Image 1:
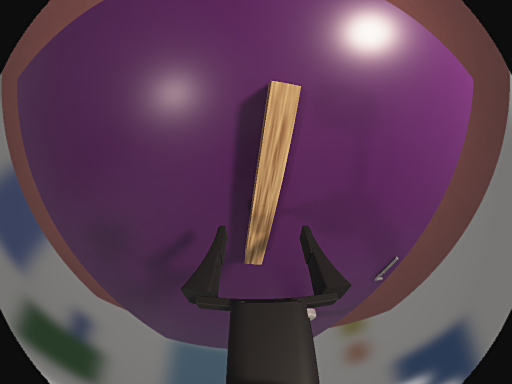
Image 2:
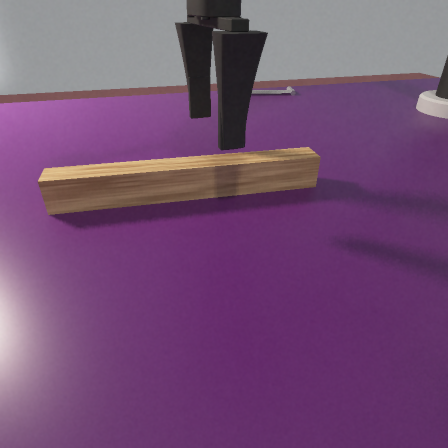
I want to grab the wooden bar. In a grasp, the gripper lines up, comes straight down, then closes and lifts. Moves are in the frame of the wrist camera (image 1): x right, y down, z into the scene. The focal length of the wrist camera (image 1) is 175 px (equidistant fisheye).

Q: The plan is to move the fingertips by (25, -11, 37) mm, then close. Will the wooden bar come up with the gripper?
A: No

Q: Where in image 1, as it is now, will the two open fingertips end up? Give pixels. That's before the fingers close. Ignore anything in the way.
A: (253, 215) and (313, 215)

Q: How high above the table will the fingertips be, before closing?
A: 13 mm

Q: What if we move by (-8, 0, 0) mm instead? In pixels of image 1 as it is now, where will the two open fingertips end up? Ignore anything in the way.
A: (217, 232) and (292, 232)

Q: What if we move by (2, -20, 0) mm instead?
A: (228, 210) and (303, 210)

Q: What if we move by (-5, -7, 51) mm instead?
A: (229, 217) and (286, 217)

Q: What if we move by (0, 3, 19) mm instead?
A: (229, 230) and (296, 230)
